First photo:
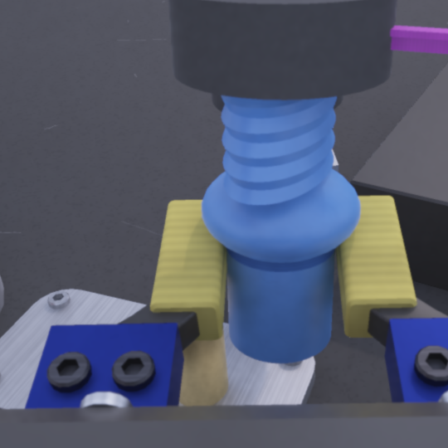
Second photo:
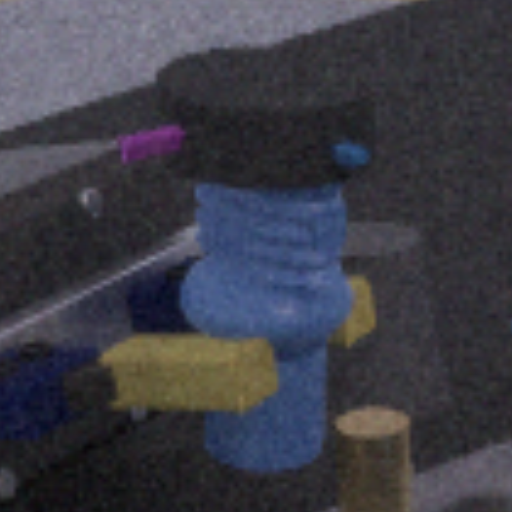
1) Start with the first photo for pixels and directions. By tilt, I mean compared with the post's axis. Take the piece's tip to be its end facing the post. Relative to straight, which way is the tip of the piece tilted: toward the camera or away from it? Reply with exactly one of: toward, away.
toward
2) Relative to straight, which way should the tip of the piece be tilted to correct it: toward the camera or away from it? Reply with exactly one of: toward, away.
away
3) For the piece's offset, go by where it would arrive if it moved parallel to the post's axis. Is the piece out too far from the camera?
No
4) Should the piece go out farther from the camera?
Yes
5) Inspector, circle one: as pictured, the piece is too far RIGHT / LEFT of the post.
Right
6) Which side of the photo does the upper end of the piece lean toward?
The right.
